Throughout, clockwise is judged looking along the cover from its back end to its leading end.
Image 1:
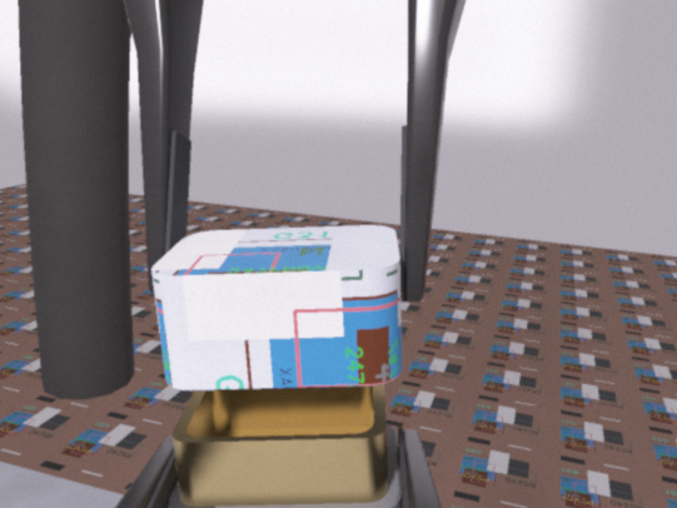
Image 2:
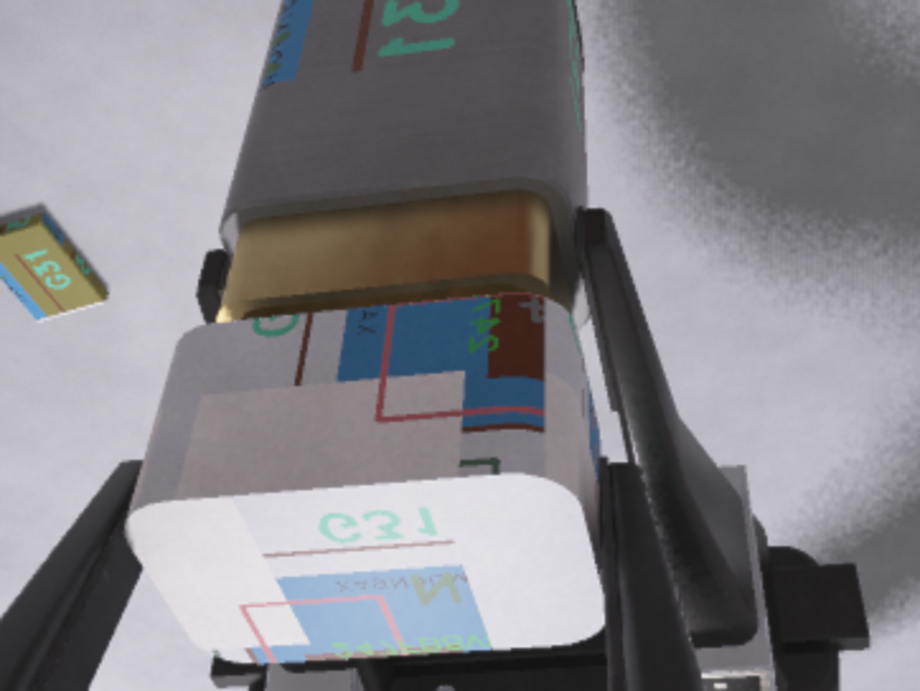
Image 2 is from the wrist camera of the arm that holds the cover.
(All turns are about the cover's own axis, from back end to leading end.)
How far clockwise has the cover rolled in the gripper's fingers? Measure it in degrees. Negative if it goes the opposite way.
-8.4
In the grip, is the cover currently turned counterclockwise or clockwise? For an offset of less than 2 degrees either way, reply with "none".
Counterclockwise
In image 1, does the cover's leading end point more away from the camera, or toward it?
Away
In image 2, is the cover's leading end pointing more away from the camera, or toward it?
Away
